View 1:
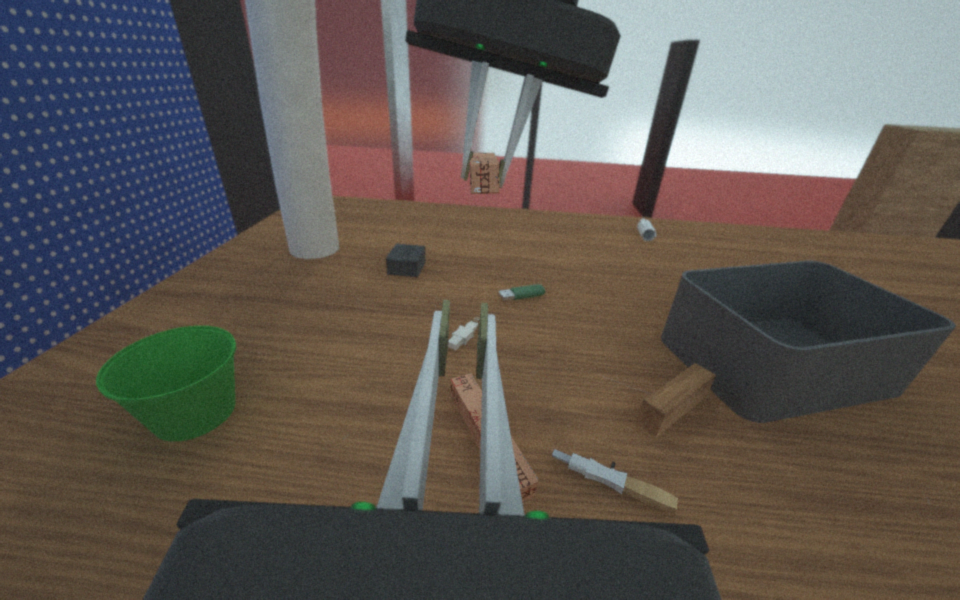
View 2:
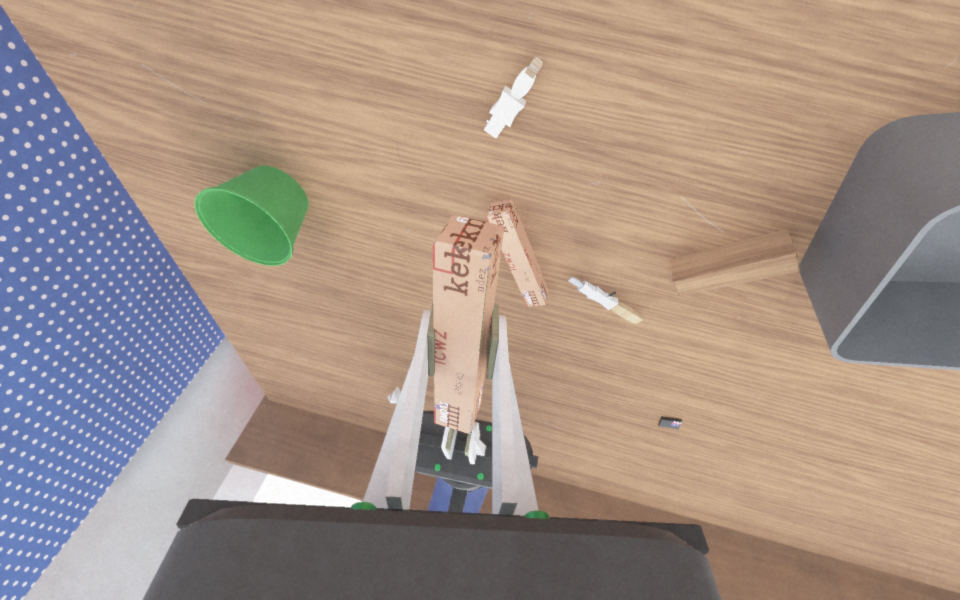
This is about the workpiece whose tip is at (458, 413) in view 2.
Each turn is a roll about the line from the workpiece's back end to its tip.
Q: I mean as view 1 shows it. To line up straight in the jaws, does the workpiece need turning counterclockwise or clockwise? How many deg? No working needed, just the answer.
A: Clockwise, 15°
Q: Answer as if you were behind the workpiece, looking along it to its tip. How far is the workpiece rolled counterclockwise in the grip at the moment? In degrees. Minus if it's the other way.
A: -15
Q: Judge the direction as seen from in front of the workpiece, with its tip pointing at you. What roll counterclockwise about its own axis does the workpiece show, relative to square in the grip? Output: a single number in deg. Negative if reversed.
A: 15
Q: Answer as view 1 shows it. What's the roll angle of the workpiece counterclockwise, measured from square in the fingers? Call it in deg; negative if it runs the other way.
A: 15
